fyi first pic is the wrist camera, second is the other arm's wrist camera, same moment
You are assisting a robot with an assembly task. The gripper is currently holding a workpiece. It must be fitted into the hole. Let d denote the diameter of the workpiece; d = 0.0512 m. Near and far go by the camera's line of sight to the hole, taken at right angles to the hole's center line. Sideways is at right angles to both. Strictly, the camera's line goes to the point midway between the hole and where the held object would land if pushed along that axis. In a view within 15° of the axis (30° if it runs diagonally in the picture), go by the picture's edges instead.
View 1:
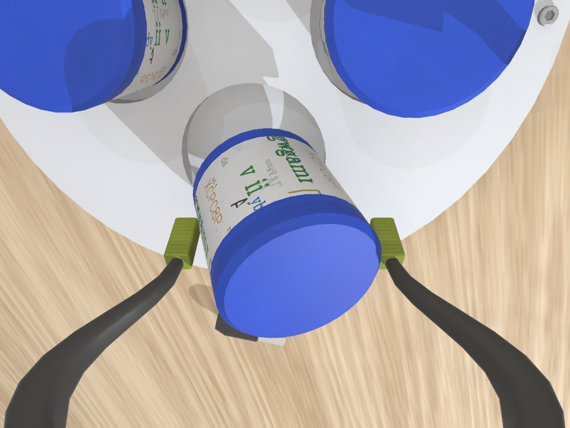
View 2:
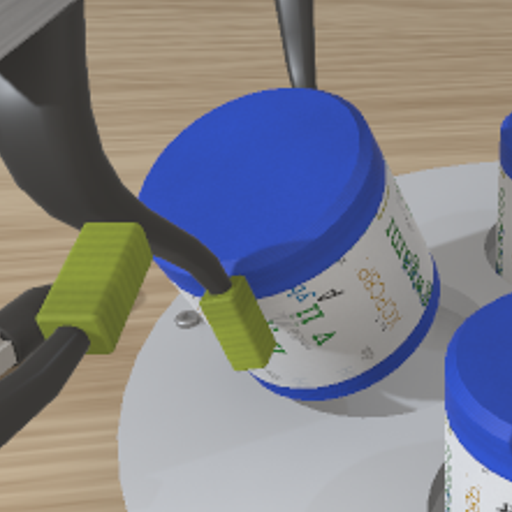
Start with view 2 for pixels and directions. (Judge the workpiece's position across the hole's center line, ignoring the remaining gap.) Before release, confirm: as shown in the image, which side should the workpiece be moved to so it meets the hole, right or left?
Right
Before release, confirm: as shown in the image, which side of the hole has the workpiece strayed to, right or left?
Left
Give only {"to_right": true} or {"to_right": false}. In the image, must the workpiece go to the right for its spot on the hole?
{"to_right": true}
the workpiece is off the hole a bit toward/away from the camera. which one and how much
toward, 1 mm
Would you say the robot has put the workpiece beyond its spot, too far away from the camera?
No
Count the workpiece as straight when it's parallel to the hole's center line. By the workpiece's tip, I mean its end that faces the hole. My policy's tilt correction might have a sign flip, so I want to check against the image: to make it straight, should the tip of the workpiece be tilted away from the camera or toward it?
The tip should be tilted toward the camera.
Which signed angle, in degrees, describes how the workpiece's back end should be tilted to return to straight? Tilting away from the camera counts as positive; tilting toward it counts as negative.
+17°
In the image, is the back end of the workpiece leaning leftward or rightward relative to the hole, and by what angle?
Leftward, 18°
